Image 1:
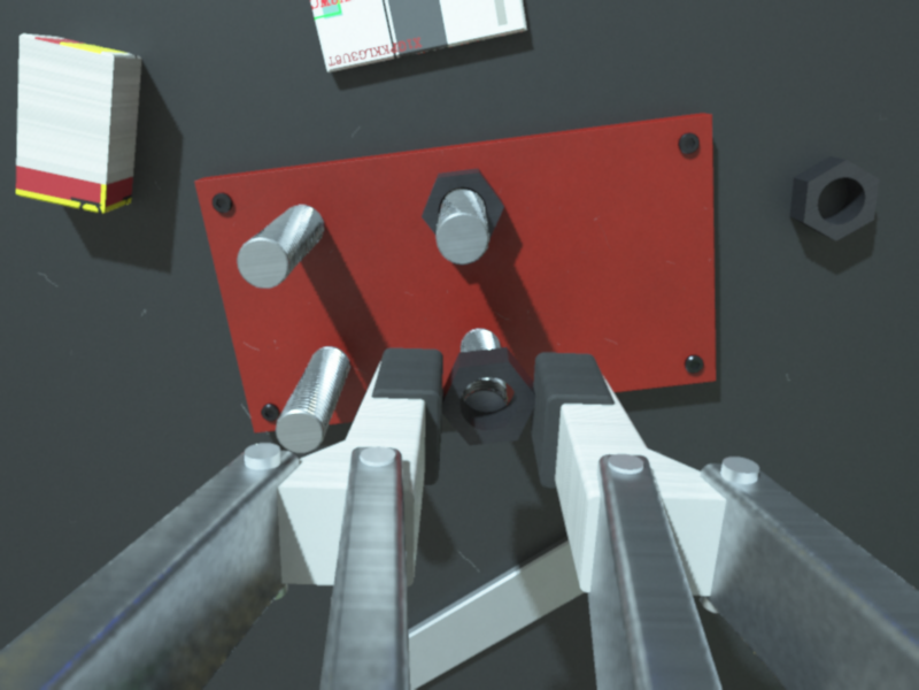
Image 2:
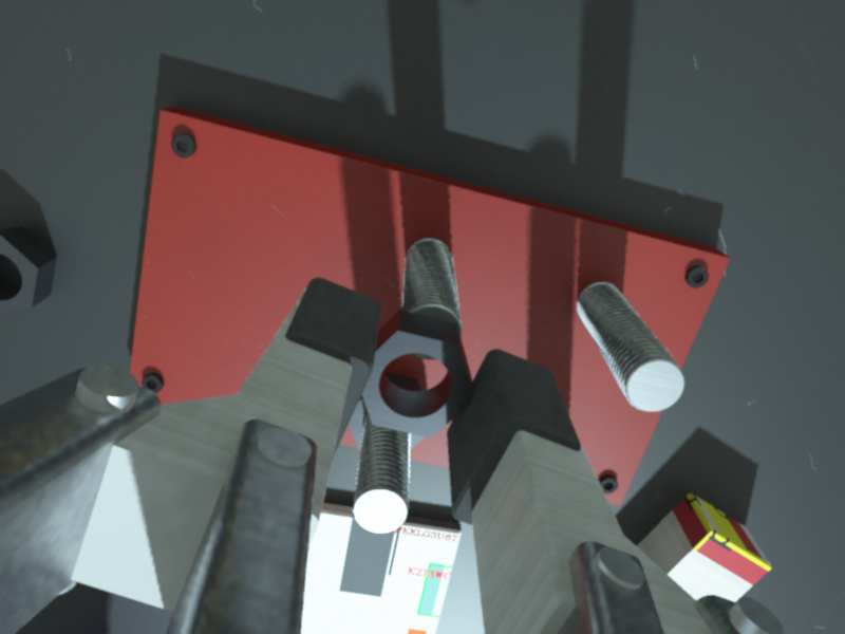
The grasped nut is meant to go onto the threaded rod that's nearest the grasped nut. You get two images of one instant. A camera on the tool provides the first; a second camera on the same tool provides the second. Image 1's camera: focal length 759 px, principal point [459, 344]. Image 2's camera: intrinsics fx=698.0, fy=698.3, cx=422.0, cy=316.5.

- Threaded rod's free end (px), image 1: [484, 411]
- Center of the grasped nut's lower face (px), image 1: [487, 387]
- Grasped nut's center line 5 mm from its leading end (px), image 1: [488, 397]
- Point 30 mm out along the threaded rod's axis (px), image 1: [488, 489]
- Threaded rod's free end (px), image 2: [431, 333]
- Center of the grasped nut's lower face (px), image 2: [415, 361]
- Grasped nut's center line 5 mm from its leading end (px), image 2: [415, 375]
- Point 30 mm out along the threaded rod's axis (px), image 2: [435, 434]
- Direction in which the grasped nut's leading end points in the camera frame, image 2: [0.00, -0.37, 0.93]
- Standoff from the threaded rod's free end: 0.1 mm
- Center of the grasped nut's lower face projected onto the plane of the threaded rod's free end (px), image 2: [415, 361]
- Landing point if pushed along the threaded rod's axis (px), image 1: [487, 386]
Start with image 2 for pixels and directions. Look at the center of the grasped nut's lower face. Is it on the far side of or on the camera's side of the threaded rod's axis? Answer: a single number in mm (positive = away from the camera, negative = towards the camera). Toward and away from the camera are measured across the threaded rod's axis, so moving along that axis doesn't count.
4.8
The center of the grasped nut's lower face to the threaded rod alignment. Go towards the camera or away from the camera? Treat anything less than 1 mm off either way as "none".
Towards
